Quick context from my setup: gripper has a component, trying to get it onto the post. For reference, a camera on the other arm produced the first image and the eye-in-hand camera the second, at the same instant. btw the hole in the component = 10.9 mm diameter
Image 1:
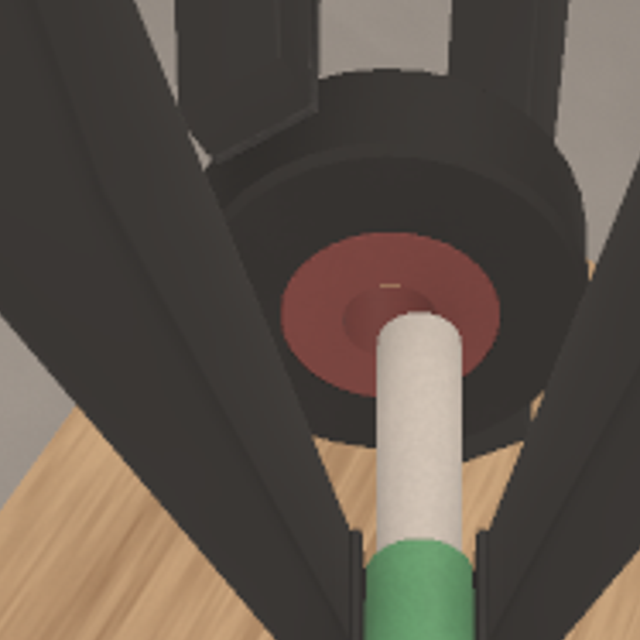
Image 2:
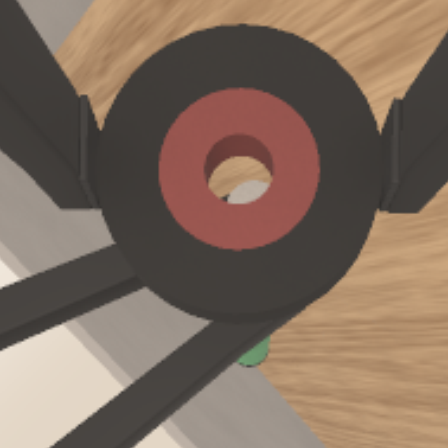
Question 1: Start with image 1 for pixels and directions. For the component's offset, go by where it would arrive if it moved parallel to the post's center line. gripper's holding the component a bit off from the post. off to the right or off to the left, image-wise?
to the left

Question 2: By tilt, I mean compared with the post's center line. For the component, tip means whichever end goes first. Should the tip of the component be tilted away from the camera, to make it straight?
No

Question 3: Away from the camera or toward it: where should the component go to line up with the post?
Away from it

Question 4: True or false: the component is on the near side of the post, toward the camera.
True

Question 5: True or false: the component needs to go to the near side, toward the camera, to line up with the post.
False
